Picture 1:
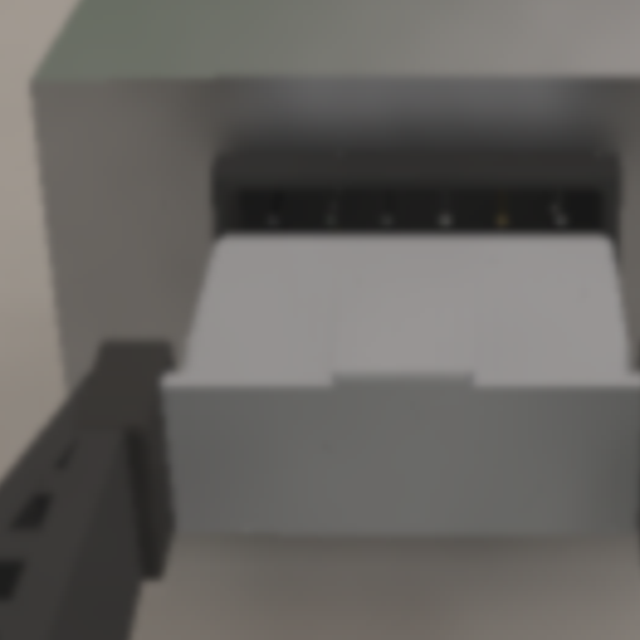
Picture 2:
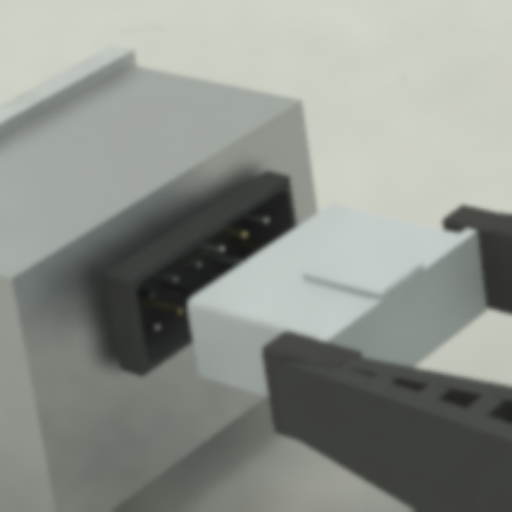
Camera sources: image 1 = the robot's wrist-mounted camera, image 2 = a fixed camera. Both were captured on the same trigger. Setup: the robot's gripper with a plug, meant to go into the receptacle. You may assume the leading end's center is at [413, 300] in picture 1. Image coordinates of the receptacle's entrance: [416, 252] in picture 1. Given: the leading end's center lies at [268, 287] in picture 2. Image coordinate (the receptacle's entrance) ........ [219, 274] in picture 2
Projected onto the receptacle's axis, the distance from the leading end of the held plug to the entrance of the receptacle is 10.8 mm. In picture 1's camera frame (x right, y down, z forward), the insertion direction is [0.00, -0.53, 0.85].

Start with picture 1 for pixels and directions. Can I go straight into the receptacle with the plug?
Yes. It's lined up and straight, so slide it straight in.
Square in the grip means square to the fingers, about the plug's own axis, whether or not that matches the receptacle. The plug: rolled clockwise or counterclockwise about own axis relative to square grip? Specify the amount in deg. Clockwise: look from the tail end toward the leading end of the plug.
0°
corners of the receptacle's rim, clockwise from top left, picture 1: [223, 188], [608, 187], [603, 316], [232, 316]
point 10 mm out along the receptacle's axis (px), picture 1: [413, 297]
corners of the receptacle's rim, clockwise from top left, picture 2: [135, 285], [287, 187], [298, 263], [149, 365]
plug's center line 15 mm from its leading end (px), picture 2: [338, 306]
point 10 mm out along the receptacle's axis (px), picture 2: [264, 286]
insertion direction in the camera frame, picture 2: [-0.75, -0.12, 0.65]
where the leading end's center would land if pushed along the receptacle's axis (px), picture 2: [219, 274]
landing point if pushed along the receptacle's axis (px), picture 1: [416, 252]
